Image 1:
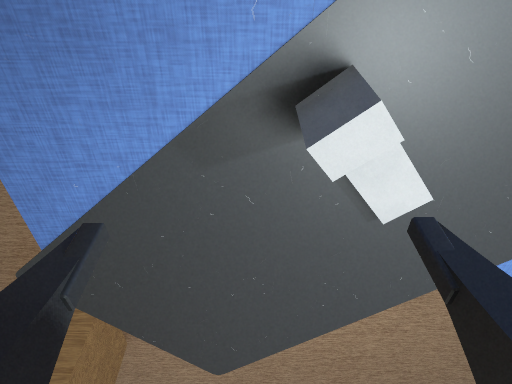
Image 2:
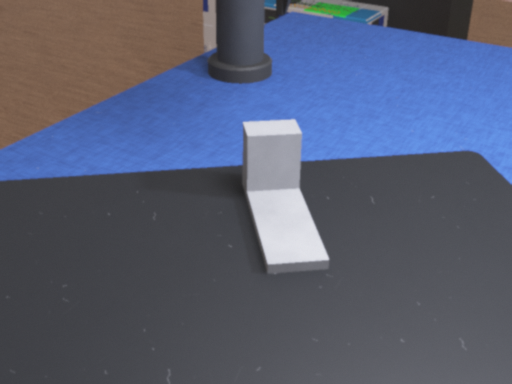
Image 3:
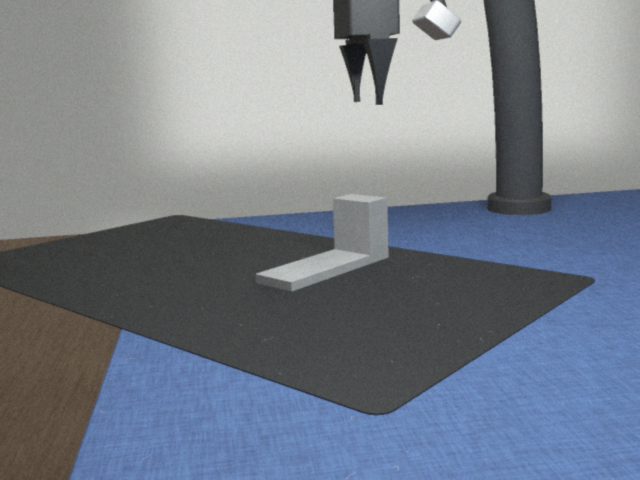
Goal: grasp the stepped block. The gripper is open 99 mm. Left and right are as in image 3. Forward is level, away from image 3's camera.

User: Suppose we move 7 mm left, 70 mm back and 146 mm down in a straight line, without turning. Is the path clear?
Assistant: Yes.
